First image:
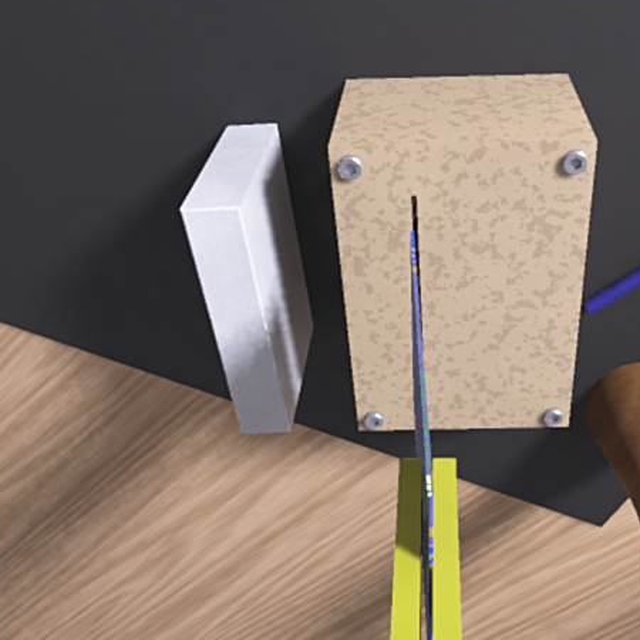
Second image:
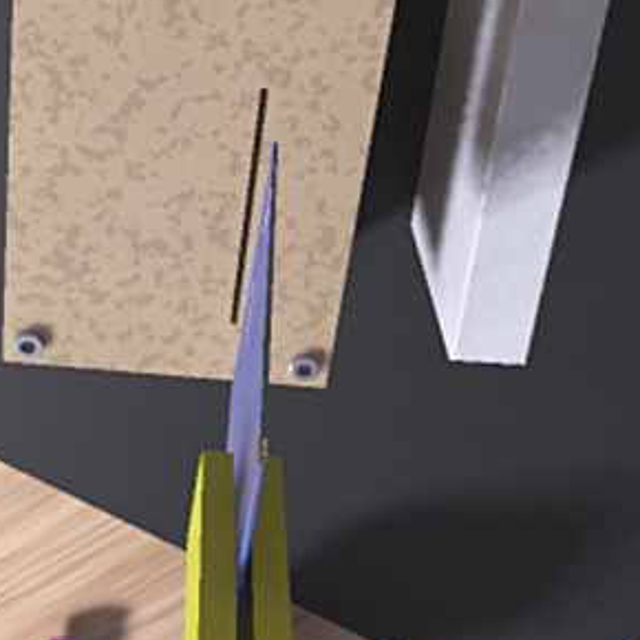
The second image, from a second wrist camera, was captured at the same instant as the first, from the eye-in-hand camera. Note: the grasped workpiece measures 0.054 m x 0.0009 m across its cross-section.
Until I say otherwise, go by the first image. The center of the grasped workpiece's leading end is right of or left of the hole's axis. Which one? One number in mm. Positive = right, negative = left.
-0.9
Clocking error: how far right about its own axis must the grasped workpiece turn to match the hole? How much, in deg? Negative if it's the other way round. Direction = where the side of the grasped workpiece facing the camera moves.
-1
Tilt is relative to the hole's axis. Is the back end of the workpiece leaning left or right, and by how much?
Right, 3°
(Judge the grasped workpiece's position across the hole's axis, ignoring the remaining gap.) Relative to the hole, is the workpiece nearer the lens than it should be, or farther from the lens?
Nearer
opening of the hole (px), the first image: (417, 279)
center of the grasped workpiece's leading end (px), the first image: (413, 318)
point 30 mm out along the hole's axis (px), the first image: (415, 342)
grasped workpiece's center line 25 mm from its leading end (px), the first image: (417, 378)
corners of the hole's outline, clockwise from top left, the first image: (411, 198), (416, 198), (423, 350), (418, 350)
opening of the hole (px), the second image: (248, 212)
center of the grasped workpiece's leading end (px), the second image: (254, 270)
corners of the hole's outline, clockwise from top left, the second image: (260, 91), (268, 92), (237, 321), (230, 320)
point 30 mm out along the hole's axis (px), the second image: (251, 292)
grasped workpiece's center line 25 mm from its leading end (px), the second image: (249, 347)
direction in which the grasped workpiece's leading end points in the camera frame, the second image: [0.04, -0.45, 0.89]
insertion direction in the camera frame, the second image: [-0.02, -0.46, 0.89]
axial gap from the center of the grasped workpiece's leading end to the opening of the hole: 20.7 mm
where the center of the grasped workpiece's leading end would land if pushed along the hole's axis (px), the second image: (251, 216)
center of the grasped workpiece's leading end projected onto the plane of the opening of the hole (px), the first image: (414, 276)
